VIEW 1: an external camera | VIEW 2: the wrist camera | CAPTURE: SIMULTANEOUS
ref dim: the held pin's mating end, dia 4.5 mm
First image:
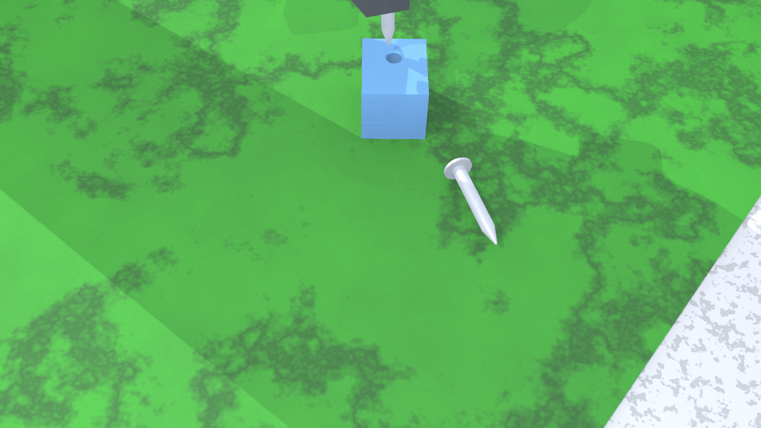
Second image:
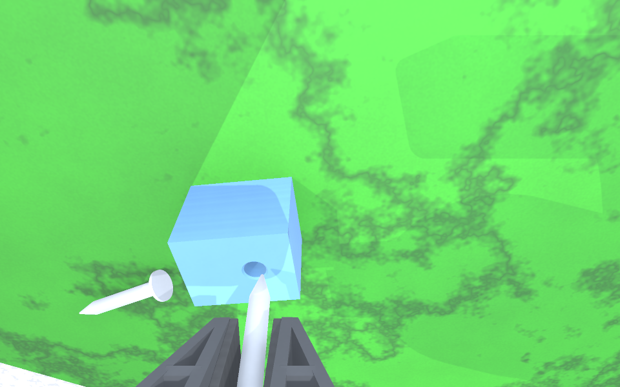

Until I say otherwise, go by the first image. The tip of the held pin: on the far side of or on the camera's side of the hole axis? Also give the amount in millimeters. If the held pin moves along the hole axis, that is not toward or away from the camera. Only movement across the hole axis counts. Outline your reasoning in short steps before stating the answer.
The first image: tip at [388, 44], hole at [394, 57]
The second image: tip at [262, 275], hole at [254, 270]
Let g be the gap along the axis, d the offset away from the first image's camera, and s the offset to the right in the first image
s ≈ -2.0 mm
In the first image it looks 4.1 mm out along the axis: 0.74 g + 0.68 d = 4.1
In the second image it looks 1.8 mm across the axis (right is positive): 0.97 d + 0.25 s = 1.8
Solving: g = 3.4 mm, d = 2.4 mm
Answer: 2.4 mm to the far side
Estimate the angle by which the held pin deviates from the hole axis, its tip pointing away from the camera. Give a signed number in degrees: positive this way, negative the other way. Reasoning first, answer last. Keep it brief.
If it were straight, the held pin would be seen about 48° from end-on
It's seen about 50° from end-on
Its back end leans 50 - 48 = 2° away from the camera, so its tip points towards the camera
Answer: -2
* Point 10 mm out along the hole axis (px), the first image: [395, 35]
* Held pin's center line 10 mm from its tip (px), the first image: [387, 21]
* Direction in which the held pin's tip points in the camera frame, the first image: [0.03, 0.62, 0.78]
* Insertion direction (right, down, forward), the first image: [-0.02, 0.60, 0.80]
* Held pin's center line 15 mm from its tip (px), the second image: [256, 328]
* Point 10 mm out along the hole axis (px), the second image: [249, 304]
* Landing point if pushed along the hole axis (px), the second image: [263, 264]
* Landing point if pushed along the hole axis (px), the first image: [388, 52]
